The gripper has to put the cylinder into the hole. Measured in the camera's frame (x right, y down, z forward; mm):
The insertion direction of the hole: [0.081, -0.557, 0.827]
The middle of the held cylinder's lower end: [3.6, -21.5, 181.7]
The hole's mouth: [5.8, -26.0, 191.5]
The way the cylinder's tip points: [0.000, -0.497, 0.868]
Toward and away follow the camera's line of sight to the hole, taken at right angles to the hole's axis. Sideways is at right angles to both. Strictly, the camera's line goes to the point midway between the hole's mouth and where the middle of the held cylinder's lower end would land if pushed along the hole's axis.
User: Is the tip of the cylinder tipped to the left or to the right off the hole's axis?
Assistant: left

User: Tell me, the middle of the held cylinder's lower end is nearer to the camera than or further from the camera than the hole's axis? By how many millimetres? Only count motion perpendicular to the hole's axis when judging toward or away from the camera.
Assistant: nearer, 1.7 mm

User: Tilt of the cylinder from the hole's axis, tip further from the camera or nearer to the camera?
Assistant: further

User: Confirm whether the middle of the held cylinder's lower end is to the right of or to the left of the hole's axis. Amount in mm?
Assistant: left, 1.5 mm
